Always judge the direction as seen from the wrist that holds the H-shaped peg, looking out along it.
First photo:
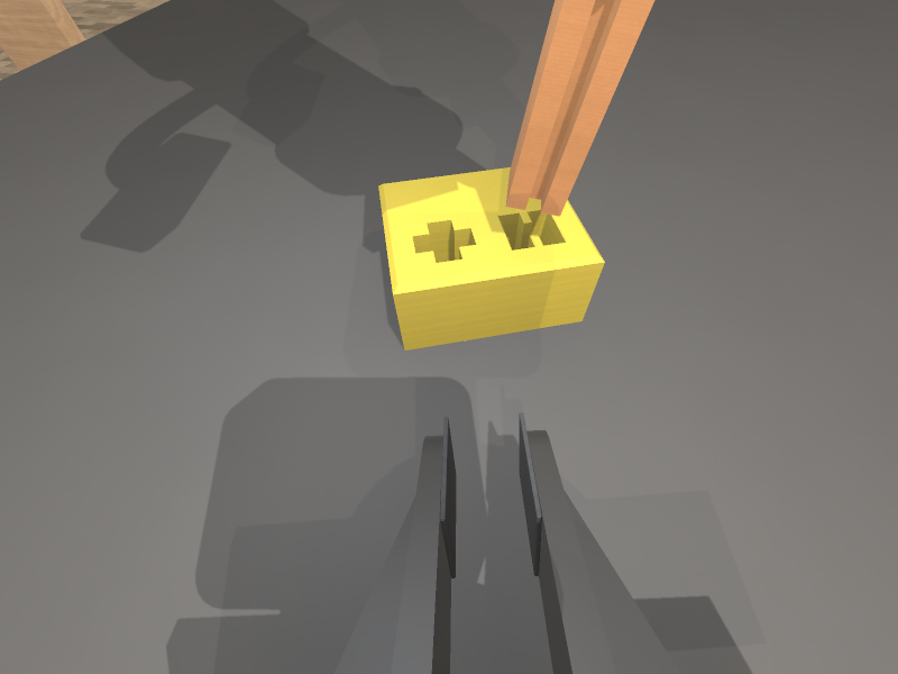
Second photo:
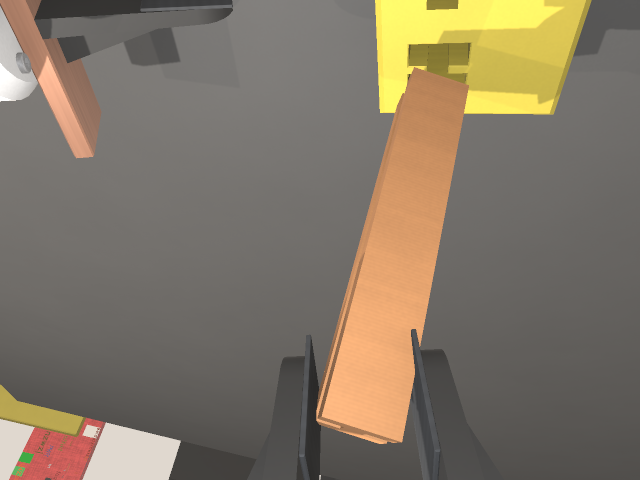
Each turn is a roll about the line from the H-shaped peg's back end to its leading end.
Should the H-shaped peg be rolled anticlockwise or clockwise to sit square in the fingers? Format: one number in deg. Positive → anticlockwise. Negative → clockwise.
15
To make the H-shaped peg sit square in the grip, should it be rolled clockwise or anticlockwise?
anticlockwise
